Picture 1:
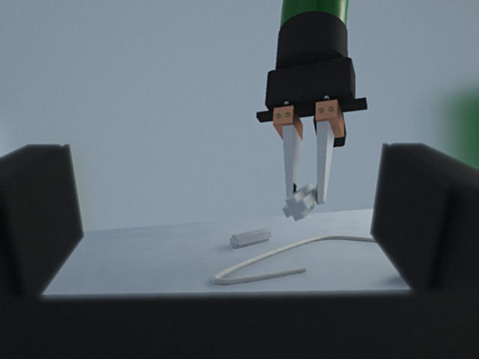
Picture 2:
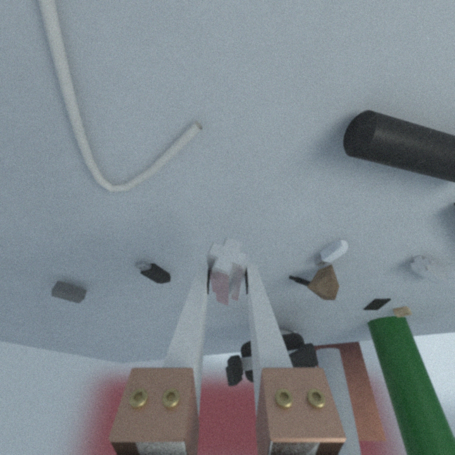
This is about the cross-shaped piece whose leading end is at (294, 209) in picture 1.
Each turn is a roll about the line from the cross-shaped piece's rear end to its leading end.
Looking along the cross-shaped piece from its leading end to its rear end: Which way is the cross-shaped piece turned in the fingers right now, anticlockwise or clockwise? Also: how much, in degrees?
anticlockwise, 21°
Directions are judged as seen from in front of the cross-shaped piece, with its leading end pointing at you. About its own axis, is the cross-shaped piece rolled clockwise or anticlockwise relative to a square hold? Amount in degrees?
anticlockwise, 21°
